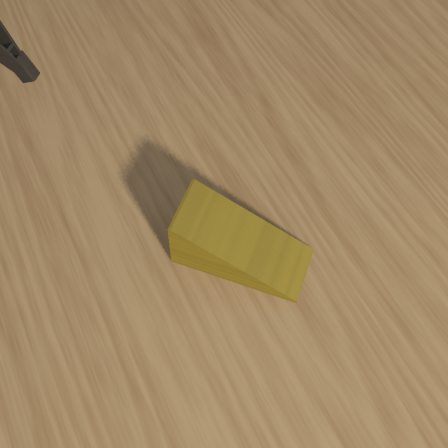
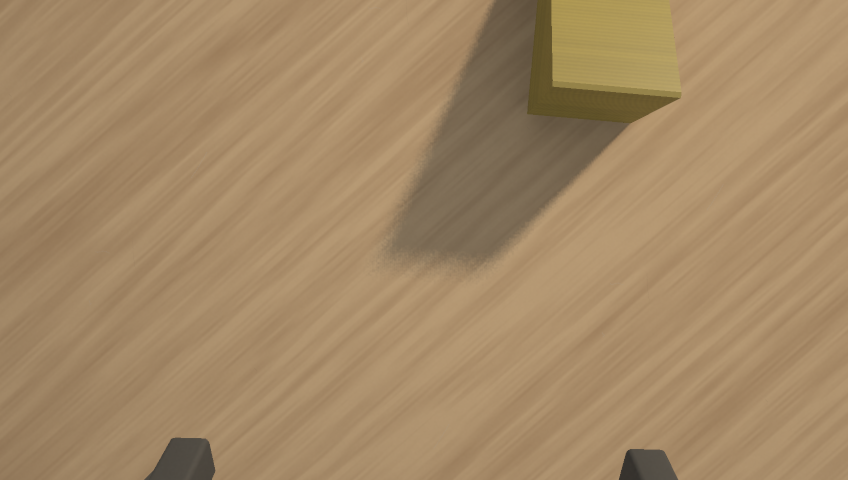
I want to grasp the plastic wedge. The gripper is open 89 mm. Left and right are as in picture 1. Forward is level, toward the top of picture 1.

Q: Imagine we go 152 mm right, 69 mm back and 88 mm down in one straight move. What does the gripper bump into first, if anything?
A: Nothing
